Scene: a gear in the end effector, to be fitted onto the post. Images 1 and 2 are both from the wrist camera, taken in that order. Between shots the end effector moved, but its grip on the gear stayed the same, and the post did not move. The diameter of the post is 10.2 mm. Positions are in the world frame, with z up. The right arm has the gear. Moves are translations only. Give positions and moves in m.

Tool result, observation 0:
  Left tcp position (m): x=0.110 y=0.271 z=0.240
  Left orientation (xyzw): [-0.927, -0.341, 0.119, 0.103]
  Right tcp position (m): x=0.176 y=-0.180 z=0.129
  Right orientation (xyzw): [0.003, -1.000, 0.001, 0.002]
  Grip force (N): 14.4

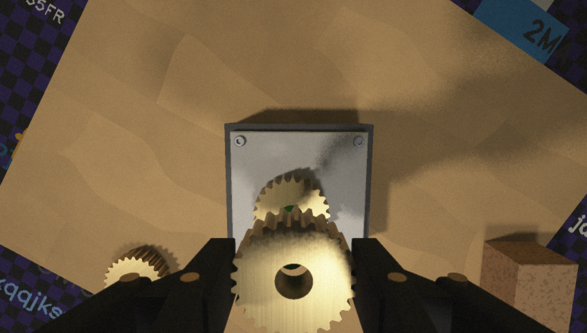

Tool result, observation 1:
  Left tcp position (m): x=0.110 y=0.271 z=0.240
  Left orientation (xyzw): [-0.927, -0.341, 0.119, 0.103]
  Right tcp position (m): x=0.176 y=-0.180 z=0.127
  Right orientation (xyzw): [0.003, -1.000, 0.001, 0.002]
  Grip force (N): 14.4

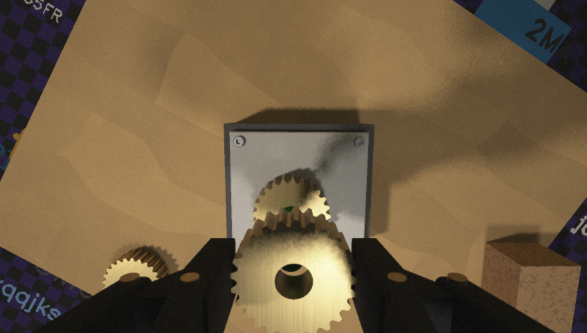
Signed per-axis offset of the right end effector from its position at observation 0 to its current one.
x=0.000 y=0.000 z=-0.002
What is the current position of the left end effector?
x=0.110 y=0.271 z=0.240
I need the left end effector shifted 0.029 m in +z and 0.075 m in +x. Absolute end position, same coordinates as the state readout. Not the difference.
x=0.185 y=0.271 z=0.269
